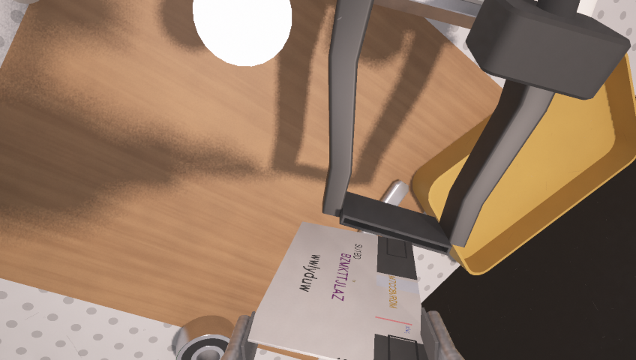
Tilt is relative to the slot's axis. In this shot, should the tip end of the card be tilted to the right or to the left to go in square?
It should be tilted to the left.

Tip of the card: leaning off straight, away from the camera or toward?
Away

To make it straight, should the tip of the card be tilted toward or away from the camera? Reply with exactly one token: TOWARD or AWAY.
TOWARD

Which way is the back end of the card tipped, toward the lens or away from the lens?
Toward the lens

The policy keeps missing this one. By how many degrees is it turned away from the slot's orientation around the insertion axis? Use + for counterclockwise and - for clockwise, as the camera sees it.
9°

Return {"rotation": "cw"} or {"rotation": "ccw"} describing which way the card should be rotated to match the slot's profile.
{"rotation": "cw"}

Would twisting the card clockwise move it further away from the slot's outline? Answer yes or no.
No

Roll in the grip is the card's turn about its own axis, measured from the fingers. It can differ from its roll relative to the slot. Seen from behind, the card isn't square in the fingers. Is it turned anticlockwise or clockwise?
clockwise

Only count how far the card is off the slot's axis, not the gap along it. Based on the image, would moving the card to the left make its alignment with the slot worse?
Yes

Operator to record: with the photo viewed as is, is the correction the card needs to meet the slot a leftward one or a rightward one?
Rightward

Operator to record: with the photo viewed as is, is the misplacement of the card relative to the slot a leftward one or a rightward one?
Leftward

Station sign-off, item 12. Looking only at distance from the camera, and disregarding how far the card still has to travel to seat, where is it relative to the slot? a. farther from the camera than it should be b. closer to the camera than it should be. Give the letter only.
b

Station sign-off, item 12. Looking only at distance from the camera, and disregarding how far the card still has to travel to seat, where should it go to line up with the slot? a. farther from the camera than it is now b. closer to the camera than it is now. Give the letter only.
a

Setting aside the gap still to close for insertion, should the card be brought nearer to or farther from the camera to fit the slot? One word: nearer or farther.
farther
